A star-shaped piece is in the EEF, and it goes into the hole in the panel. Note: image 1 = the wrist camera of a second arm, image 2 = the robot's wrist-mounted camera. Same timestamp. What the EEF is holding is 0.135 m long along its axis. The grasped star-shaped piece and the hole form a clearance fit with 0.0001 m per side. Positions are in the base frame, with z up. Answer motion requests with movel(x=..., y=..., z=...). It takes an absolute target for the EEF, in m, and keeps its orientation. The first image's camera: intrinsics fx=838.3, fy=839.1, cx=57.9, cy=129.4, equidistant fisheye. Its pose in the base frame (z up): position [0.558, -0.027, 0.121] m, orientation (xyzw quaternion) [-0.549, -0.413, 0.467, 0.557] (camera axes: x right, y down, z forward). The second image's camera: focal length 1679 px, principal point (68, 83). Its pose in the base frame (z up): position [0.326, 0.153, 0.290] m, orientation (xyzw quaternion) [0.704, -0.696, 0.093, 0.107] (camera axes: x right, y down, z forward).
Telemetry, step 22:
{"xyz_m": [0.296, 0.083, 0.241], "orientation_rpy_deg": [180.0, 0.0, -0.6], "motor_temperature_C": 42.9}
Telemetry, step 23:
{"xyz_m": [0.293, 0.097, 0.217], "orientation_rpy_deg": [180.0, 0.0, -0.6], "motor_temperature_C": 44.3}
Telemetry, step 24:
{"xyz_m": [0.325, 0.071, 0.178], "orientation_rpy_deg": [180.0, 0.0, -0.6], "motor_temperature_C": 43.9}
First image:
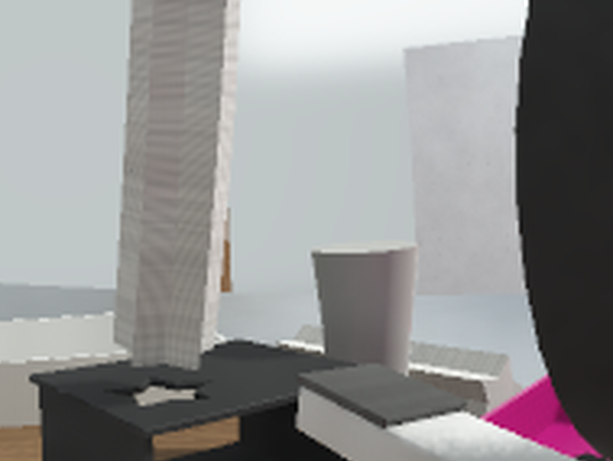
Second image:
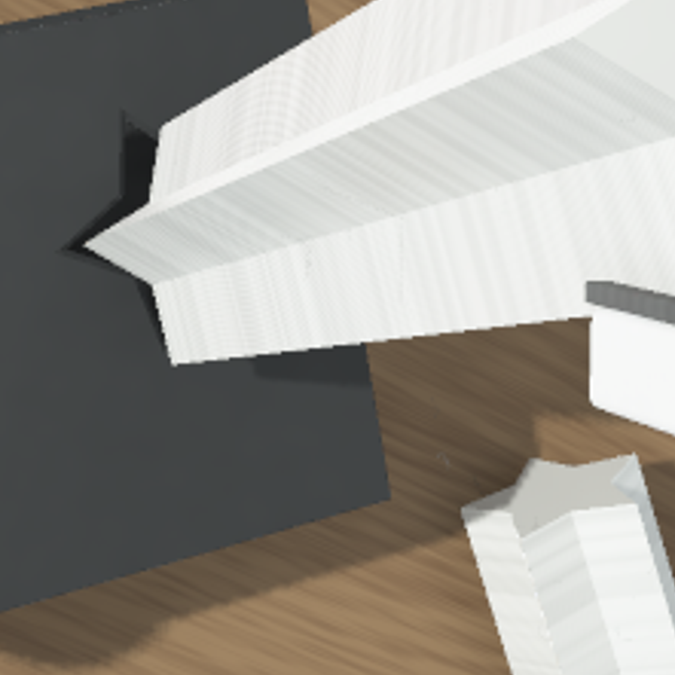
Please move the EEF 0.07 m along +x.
movel(x=0.395, y=0.071, z=0.178)
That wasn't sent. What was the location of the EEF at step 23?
[0.293, 0.097, 0.217]
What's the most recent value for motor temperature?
43.9 C
